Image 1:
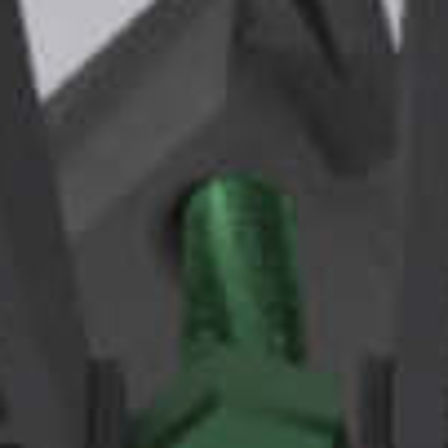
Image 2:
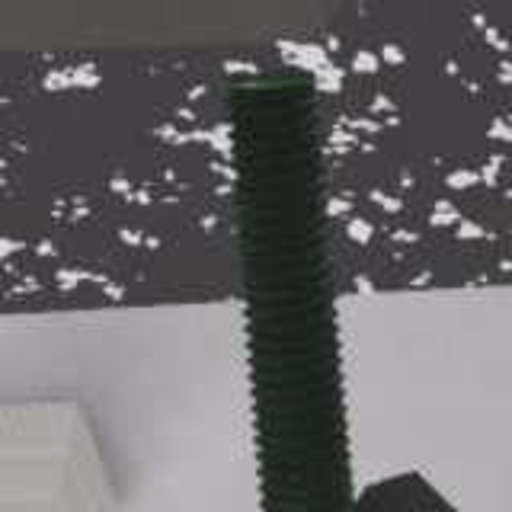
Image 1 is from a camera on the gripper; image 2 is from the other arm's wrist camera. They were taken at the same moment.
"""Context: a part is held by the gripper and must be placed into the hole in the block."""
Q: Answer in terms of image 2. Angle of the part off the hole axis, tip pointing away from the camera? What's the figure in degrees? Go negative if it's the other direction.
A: -0.2

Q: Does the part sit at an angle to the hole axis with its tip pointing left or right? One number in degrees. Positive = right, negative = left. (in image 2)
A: -2.5

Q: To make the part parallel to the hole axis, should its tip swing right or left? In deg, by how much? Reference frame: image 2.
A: 2.5 deg right

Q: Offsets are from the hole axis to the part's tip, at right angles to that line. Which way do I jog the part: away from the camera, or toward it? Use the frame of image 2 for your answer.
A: away

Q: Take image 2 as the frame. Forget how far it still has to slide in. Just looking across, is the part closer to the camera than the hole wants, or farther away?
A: closer

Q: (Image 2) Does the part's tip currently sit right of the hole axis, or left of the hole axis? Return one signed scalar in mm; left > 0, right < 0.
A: -3.5

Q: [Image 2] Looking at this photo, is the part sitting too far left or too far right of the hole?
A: It's sitting too far right.
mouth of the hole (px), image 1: [220, 239]
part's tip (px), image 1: [242, 224]
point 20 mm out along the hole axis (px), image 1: [210, 327]
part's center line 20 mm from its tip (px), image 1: [243, 307]
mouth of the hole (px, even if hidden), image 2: [231, 36]
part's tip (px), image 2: [268, 75]
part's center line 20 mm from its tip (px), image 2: [286, 273]
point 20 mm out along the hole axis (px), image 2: [241, 235]
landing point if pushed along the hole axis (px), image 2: [266, 35]
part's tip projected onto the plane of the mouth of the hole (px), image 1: [243, 208]

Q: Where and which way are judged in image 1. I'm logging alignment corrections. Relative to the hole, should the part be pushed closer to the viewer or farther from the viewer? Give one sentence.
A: It should be pushed farther from the viewer.

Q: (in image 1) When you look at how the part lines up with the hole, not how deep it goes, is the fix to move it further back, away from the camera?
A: Yes
